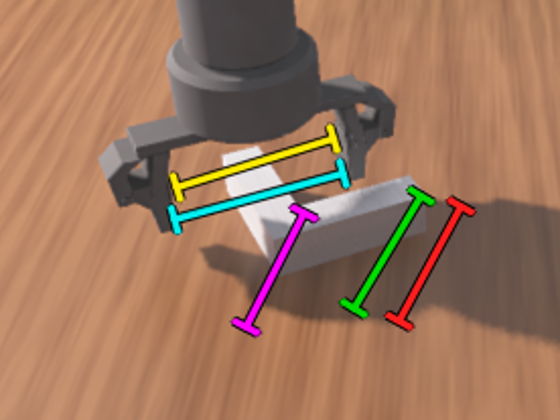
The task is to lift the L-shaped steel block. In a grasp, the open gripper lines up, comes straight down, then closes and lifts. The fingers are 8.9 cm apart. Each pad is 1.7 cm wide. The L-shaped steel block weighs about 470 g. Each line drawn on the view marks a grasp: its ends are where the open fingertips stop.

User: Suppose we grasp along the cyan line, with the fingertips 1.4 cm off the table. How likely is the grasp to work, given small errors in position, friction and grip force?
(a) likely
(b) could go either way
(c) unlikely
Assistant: a
